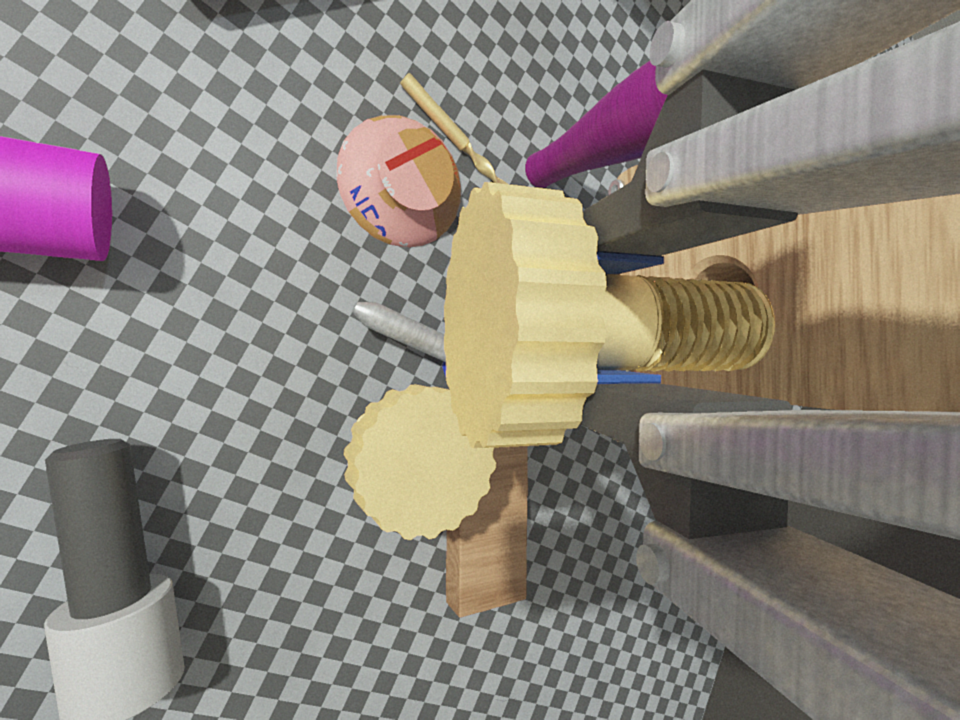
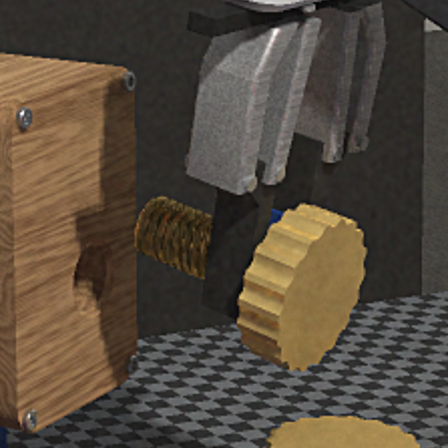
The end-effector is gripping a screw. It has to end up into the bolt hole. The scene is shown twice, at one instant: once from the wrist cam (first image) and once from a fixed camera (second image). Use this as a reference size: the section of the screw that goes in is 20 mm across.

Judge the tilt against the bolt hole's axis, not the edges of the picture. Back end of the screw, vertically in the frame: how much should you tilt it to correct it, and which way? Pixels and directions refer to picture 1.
5°, down
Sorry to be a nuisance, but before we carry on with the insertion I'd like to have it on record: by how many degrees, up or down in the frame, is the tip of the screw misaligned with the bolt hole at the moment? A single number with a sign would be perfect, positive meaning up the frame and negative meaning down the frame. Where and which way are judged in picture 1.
-5°
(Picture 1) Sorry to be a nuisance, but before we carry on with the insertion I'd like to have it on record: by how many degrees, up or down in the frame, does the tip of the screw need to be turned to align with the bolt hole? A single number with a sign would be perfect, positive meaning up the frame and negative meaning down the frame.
+5°
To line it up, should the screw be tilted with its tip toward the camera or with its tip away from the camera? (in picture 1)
Tilt it 11° with its tip away from the camera.
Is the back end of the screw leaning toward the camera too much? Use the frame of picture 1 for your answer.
No
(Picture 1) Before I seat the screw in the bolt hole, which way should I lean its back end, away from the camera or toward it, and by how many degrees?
Toward the camera, by 11 degrees.
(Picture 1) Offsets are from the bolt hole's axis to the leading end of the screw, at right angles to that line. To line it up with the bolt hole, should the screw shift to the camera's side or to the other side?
the other side
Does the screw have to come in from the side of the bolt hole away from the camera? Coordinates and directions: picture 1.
No
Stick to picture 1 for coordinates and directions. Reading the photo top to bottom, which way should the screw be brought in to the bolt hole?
Toward the top
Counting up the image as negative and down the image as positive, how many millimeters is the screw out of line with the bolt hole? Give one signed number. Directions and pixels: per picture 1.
+6 mm
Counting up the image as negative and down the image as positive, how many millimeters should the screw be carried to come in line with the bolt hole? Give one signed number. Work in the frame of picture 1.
-6 mm
